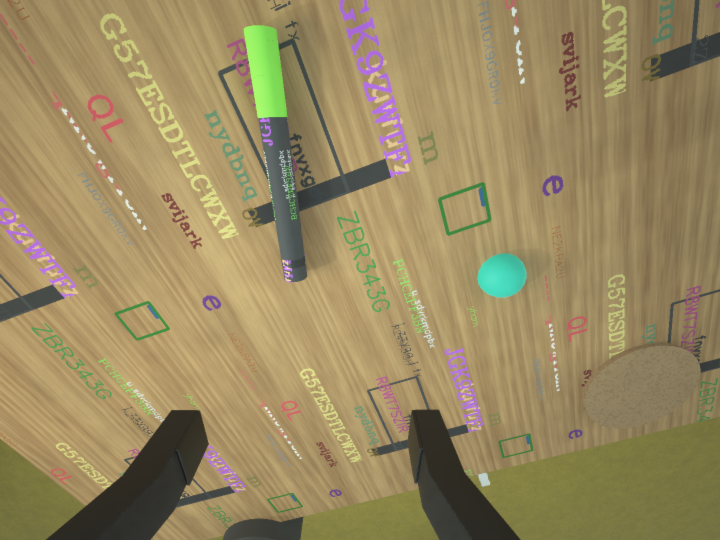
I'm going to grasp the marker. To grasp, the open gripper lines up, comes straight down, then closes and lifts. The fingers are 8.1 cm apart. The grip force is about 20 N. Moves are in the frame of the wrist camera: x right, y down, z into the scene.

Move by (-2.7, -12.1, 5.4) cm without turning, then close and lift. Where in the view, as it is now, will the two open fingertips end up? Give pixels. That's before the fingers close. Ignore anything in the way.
(206, 166) and (348, 169)

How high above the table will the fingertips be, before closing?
1.6 cm

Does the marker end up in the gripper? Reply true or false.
false

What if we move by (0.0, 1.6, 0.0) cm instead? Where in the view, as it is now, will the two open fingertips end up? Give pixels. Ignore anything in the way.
(204, 467) and (409, 466)

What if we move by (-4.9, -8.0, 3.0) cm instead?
(135, 233) and (301, 236)

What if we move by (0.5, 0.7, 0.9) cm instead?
(226, 432) and (416, 432)

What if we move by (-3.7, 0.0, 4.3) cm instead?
(176, 385) and (328, 386)

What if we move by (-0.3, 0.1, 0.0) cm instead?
(197, 431) and (402, 430)

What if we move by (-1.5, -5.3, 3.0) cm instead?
(204, 288) and (368, 290)

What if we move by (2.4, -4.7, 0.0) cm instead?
(266, 306) and (469, 308)

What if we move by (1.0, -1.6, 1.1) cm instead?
(241, 378) and (428, 378)
